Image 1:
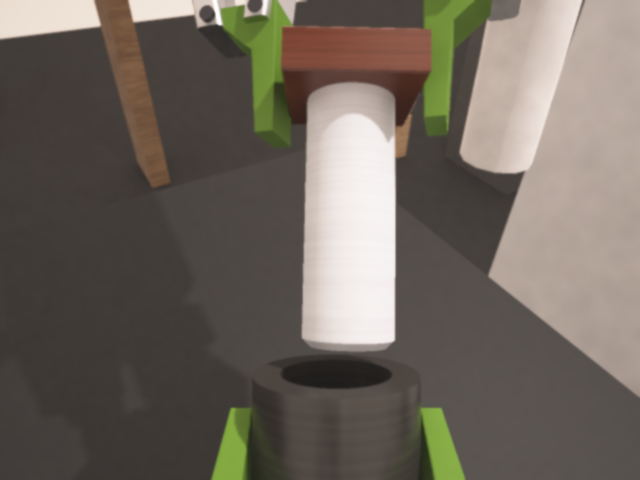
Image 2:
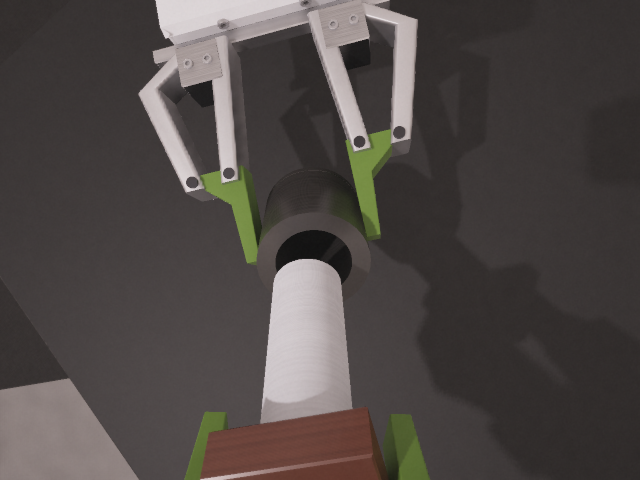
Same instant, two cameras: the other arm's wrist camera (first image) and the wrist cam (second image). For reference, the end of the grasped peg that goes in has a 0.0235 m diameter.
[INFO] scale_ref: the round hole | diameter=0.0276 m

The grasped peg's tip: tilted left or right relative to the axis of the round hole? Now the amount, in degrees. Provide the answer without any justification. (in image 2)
Left, 0.1 deg
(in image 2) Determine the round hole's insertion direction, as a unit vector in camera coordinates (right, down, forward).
[-0.02, -0.50, 0.87]
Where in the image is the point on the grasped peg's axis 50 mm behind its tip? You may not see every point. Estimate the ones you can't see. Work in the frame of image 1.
[350, 155]
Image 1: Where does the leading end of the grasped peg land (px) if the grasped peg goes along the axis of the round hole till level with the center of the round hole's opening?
[347, 369]
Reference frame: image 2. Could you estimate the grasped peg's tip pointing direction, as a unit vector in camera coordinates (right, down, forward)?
[-0.02, -0.58, 0.82]
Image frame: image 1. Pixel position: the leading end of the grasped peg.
[347, 346]
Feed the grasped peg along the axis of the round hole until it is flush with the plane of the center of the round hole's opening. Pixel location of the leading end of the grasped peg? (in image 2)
[307, 272]
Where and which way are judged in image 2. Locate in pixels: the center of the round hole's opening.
[313, 263]
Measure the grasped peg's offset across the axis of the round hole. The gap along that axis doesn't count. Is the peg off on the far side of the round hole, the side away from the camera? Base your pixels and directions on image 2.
Yes
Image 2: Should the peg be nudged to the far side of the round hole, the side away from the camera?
No
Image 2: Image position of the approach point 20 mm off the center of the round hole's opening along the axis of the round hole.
[314, 297]
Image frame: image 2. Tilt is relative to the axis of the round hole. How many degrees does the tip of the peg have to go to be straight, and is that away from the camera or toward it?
5.1°, away from the camera
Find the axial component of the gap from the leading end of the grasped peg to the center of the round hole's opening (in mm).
5.8 mm
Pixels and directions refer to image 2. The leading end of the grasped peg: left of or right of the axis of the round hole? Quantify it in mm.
Left, 2.3 mm
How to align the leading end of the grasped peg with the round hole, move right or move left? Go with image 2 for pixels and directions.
Right
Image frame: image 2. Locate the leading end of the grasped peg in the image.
[307, 281]
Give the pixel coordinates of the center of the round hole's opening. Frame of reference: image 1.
[335, 372]
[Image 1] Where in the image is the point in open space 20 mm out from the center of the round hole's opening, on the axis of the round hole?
[335, 291]
